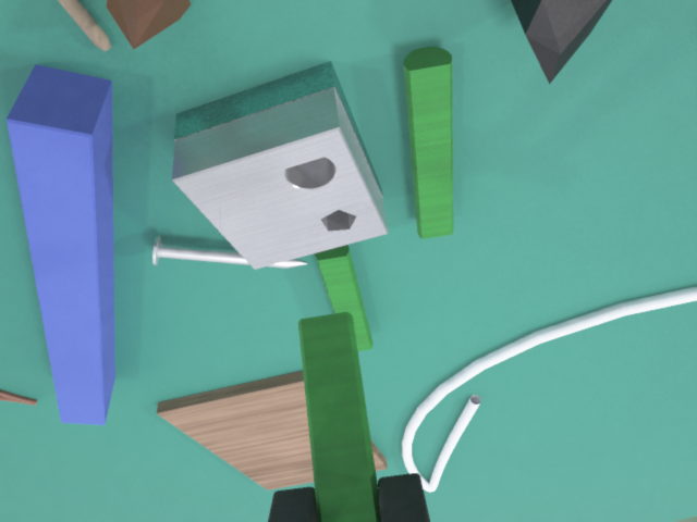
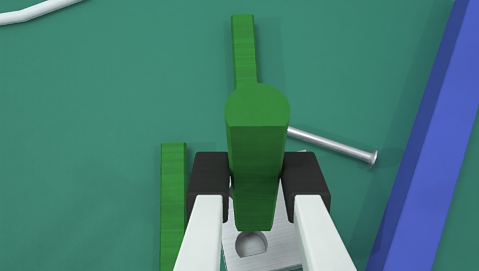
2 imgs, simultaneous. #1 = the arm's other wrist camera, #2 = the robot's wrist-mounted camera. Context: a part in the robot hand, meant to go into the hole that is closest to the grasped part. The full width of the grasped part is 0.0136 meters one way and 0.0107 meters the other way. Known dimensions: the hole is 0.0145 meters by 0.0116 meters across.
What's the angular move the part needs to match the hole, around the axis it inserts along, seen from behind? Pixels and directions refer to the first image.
12 degrees counterclockwise

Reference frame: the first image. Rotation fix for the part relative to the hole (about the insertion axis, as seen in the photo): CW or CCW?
CCW

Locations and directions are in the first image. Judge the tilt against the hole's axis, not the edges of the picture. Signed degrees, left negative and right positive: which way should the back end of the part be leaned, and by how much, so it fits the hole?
-2°

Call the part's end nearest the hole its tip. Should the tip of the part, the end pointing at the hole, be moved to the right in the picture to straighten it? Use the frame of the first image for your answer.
Yes

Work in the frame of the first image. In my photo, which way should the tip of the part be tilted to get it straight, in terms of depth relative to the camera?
Away from the camera

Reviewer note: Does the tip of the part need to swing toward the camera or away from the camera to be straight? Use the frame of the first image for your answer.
The tip needs to swing 6° away from the camera.

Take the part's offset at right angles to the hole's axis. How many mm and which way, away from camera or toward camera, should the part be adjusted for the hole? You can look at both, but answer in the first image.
1 mm toward the camera.
